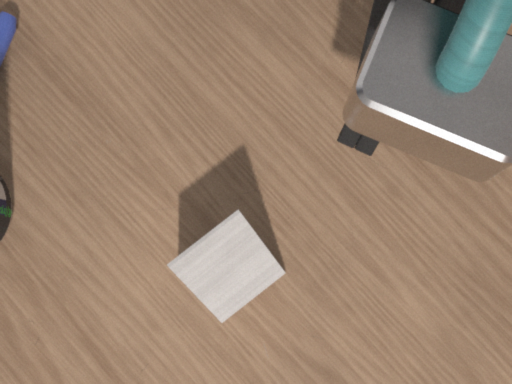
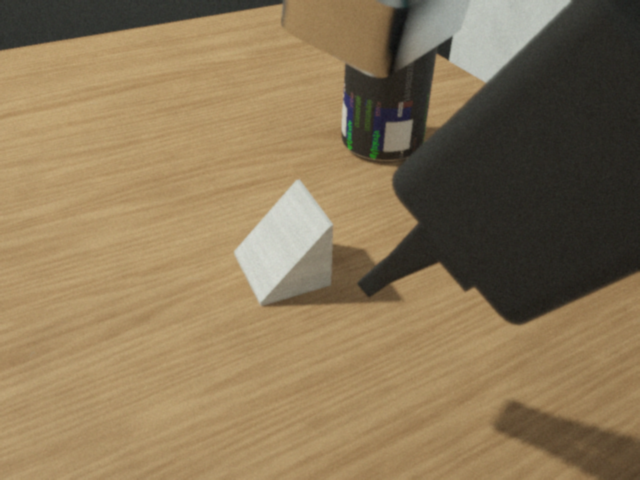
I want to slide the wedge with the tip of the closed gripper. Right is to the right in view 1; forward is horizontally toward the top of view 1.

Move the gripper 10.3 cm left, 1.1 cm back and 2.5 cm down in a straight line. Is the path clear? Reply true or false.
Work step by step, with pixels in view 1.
Path of the gripper's tip: (355, 143) to (161, 172)
Height above the table: 6.8 cm to 4.2 cm
Nothing is in the way.
Answer: true
